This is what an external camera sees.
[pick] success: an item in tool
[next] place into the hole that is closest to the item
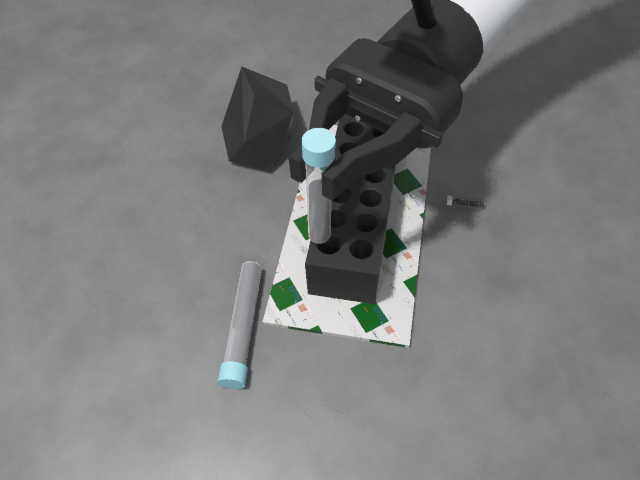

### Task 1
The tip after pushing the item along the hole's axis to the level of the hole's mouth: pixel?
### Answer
(320, 244)
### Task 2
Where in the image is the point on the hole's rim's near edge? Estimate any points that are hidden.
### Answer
(329, 253)
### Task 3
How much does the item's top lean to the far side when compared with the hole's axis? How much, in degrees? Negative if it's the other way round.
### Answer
-1
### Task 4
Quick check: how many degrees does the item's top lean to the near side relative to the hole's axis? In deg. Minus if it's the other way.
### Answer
+1
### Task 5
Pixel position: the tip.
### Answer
(319, 234)
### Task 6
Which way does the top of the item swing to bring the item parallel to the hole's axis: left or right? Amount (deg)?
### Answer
1 degree left
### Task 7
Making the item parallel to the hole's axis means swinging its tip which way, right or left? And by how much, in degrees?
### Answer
1 degree right
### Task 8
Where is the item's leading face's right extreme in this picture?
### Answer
(329, 234)
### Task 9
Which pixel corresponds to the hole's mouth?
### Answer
(329, 243)
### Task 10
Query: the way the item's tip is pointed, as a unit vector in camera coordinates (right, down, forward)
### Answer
[0.01, 0.55, 0.83]
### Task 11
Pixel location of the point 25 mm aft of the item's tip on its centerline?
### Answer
(319, 217)
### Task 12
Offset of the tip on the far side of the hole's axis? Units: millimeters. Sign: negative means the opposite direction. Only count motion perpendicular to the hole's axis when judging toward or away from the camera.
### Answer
-0.1
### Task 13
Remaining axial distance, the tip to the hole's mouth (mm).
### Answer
14.0 mm
